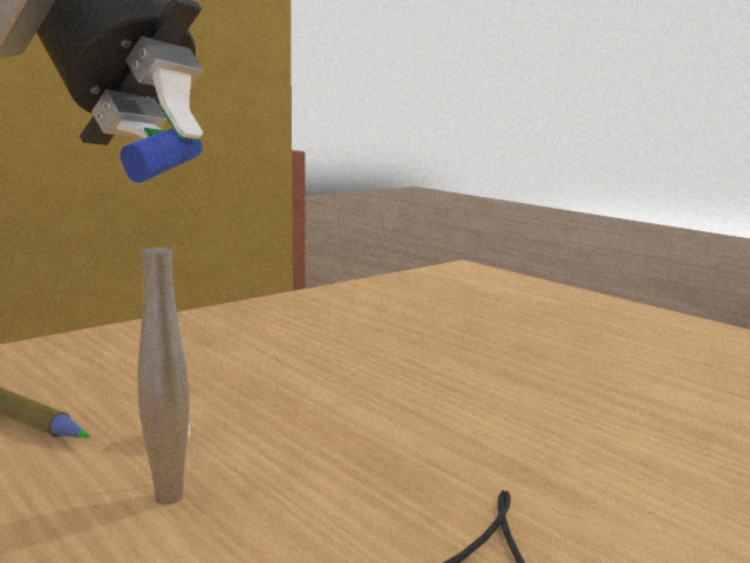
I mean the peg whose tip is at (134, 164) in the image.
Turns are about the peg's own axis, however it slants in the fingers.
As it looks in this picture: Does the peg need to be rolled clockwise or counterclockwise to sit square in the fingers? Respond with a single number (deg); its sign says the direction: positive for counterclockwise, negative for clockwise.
30
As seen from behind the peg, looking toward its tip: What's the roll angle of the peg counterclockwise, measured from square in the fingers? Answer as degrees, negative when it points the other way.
30
